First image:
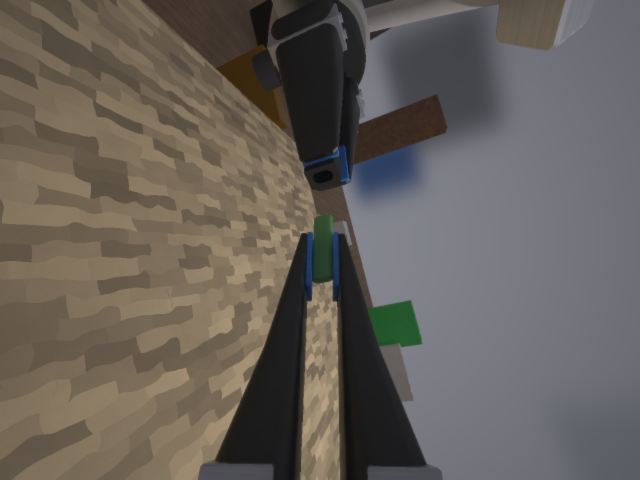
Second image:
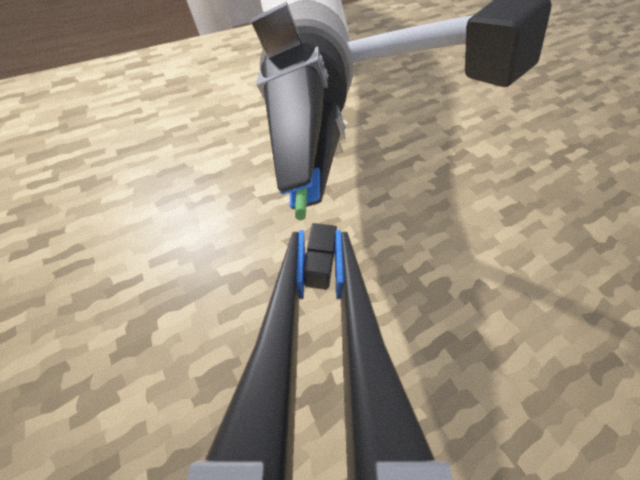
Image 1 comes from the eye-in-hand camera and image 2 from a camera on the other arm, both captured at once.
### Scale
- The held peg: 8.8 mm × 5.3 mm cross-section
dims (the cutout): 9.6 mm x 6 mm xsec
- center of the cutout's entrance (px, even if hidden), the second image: (324, 233)

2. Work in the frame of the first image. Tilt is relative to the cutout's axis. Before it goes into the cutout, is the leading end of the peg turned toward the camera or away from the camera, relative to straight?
toward

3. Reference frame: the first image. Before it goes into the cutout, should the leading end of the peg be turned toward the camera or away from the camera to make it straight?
away
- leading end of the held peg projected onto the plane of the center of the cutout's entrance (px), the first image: (323, 201)

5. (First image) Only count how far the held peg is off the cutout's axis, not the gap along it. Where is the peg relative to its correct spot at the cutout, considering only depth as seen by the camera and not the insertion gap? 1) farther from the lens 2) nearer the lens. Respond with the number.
1

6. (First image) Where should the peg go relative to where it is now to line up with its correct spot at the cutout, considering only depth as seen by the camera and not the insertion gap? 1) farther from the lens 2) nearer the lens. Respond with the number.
2

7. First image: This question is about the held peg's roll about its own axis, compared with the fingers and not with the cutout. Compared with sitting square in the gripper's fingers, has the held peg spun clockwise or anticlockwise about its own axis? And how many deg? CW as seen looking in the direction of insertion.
26.5° anticlockwise
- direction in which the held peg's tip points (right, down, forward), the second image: [0.00, 0.82, -0.58]
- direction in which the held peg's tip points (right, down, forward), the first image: [0.02, -0.84, 0.54]
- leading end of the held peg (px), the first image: (323, 218)
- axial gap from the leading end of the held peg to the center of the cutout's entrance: 12 mm
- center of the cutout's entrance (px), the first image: (322, 177)
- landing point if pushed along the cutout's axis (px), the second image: (295, 235)
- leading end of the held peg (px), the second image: (300, 215)
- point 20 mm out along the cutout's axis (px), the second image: (330, 199)
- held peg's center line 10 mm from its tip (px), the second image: (301, 200)
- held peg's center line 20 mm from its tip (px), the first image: (322, 256)
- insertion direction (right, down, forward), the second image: [-0.15, 0.83, -0.53]

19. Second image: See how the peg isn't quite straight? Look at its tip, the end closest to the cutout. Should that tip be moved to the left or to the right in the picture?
Left

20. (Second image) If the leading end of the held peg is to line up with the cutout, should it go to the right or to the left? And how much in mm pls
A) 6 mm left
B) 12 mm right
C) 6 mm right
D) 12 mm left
B
